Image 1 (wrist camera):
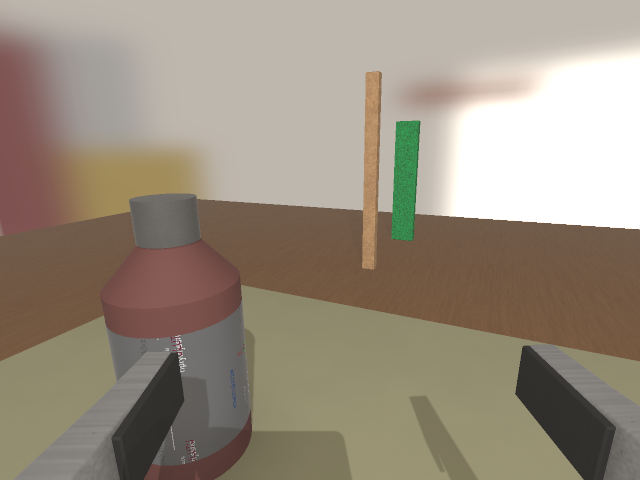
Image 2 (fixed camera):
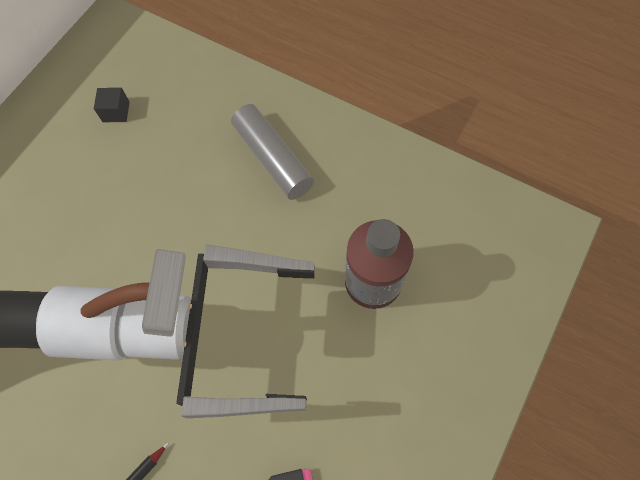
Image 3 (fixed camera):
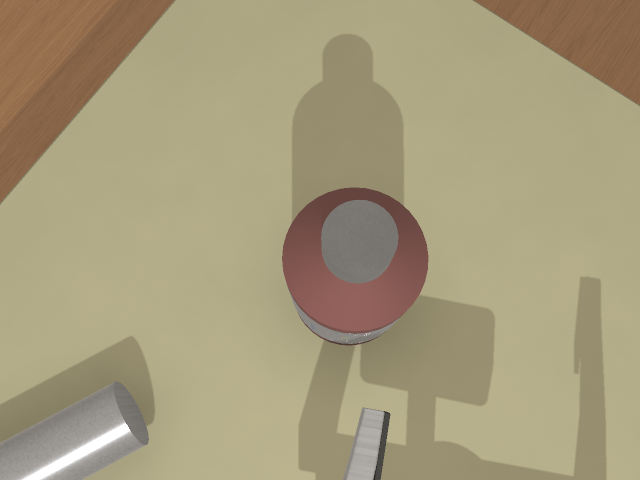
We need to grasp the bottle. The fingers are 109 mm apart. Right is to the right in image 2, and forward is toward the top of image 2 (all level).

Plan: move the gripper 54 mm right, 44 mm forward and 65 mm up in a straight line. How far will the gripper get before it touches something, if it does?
All the way
